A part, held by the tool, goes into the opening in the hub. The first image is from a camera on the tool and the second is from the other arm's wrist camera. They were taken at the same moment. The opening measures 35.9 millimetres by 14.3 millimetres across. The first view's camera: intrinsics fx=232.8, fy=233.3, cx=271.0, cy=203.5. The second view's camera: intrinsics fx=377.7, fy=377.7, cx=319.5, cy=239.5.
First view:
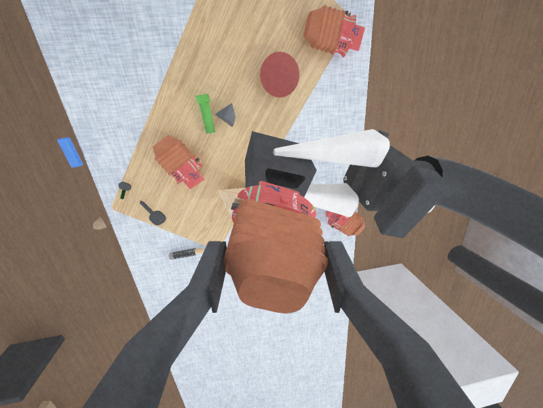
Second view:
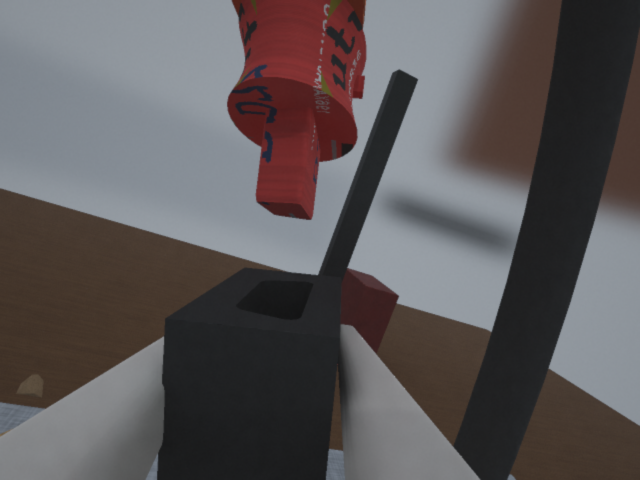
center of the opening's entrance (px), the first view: (284, 179)
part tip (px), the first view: (277, 191)
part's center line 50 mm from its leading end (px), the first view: (276, 234)
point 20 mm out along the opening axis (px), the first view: (287, 192)
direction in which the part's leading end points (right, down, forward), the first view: [0.04, -0.56, 0.83]
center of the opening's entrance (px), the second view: (279, 294)
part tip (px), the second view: (286, 211)
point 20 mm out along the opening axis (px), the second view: (285, 212)
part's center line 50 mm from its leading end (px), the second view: (308, 24)
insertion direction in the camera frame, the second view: [-0.09, 0.99, 0.10]
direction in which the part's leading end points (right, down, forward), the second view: [-0.11, 0.99, -0.06]
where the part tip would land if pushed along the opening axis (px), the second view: (280, 287)
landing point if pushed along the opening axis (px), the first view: (274, 178)
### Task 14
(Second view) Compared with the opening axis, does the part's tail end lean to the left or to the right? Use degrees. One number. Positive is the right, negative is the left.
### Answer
2.1
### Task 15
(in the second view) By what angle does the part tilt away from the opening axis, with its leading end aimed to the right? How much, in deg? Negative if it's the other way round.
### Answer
-2.1
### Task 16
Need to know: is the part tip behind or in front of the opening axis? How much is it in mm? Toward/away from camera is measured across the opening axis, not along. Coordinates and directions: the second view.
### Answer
behind, 8.1 mm
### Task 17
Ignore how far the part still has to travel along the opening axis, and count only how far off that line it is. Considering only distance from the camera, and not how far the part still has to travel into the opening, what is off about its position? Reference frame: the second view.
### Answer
It is too far from the camera
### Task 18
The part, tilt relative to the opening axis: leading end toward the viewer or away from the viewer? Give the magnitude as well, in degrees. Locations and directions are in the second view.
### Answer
toward, 8.8 degrees
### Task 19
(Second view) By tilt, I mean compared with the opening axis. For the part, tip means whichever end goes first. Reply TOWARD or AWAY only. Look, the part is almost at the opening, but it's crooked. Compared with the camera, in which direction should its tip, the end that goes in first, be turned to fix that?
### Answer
AWAY
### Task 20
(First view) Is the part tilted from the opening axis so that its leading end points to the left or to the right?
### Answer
right
